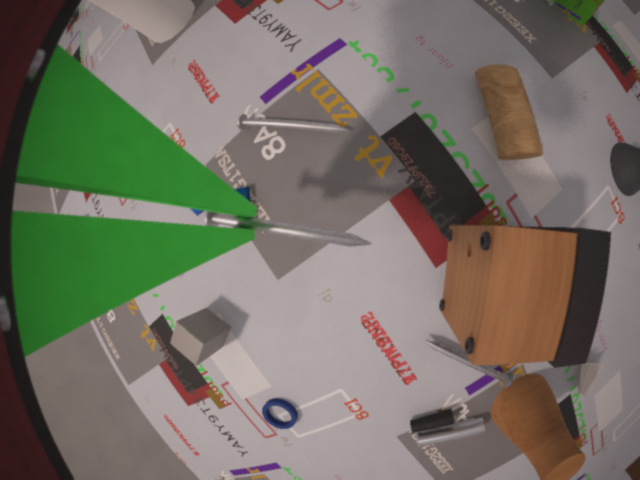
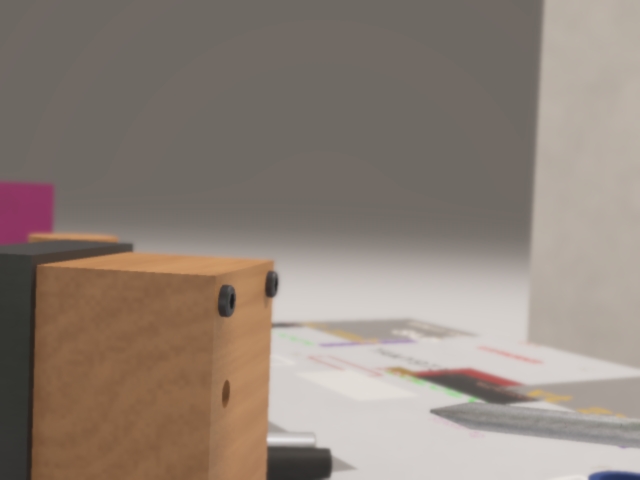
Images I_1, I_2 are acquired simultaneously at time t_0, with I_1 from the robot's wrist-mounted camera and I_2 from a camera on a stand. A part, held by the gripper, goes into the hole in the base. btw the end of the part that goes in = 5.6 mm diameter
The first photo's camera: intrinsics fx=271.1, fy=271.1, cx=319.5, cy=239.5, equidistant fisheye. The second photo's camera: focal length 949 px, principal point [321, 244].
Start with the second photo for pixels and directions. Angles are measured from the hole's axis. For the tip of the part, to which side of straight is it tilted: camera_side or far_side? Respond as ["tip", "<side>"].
["tip", "far_side"]
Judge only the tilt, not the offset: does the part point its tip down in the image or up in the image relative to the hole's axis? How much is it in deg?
Up, 1 degree
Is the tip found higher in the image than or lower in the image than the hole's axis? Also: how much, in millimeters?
Lower, 0.1 mm
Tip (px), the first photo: [371, 243]
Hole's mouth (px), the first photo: [469, 250]
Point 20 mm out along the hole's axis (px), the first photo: [424, 247]
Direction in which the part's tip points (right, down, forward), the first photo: [0.96, 0.16, -0.22]
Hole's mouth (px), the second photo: [225, 393]
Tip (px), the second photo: [430, 410]
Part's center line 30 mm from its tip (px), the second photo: [584, 427]
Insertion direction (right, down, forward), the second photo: [-0.98, -0.05, 0.18]
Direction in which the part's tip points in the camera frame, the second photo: [-0.96, -0.06, 0.28]
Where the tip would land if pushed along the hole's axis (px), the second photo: [225, 394]
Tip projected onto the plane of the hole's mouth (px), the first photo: [469, 250]
